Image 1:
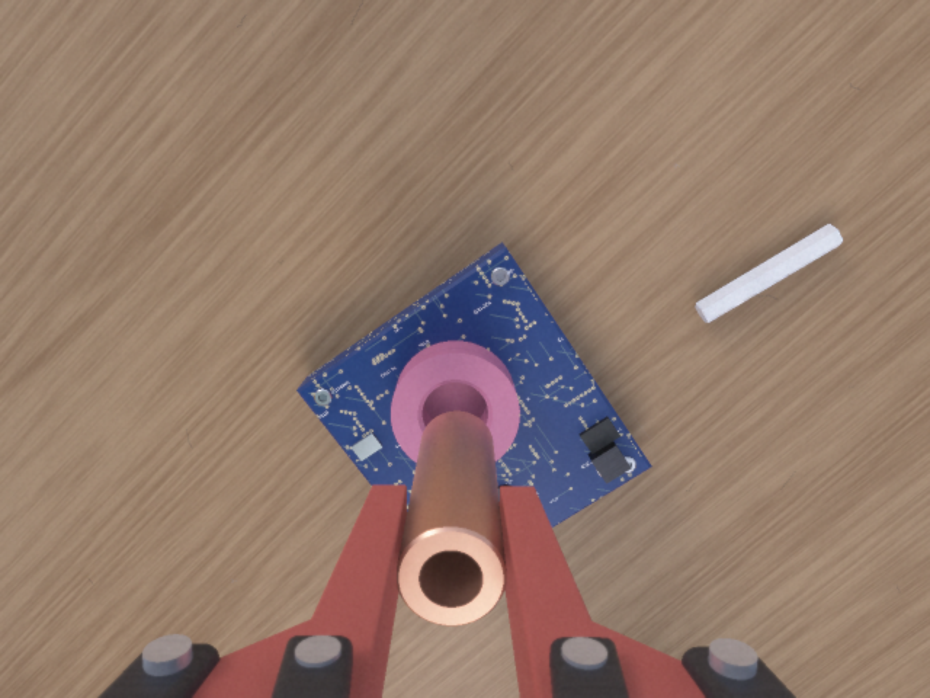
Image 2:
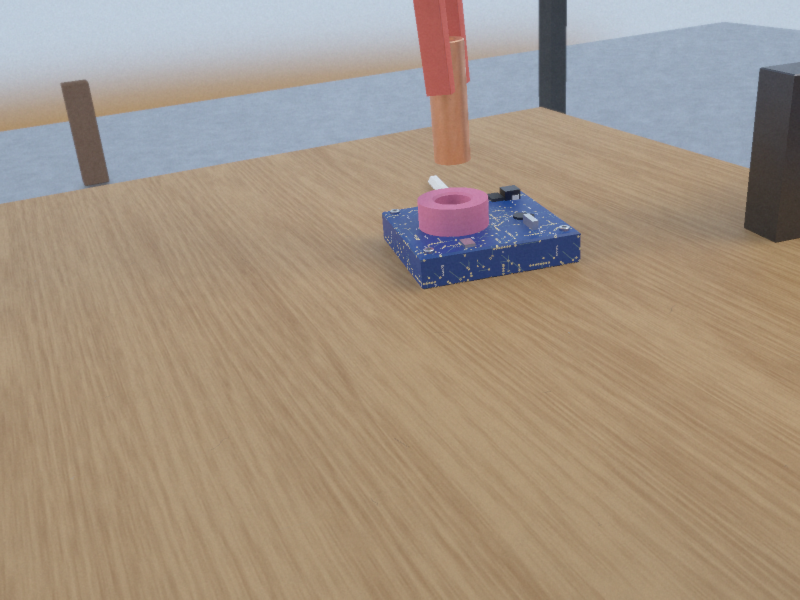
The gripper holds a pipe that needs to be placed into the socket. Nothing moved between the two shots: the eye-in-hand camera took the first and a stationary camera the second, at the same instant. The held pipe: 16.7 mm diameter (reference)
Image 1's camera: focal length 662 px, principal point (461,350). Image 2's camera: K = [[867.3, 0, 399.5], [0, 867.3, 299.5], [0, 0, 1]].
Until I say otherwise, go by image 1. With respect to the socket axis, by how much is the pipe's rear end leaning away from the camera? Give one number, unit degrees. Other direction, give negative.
-1
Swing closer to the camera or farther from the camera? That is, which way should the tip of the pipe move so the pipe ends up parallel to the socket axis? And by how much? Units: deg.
closer, 1°
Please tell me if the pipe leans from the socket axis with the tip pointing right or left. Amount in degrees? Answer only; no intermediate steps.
right, 1°
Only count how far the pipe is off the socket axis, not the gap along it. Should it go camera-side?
Yes.
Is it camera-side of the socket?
No.
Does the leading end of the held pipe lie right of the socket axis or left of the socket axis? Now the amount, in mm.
right, 0.4 mm
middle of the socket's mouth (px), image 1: (455,415)
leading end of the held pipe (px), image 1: (456,445)
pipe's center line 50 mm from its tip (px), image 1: (451,565)
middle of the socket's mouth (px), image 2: (452,198)
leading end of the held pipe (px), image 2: (452,159)
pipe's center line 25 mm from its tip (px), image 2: (449,105)
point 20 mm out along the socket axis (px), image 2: (450,156)
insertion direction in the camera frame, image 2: [0.07, 0.91, 0.41]
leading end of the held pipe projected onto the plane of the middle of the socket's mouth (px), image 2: (454,197)
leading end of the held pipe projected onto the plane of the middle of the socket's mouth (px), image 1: (456,418)
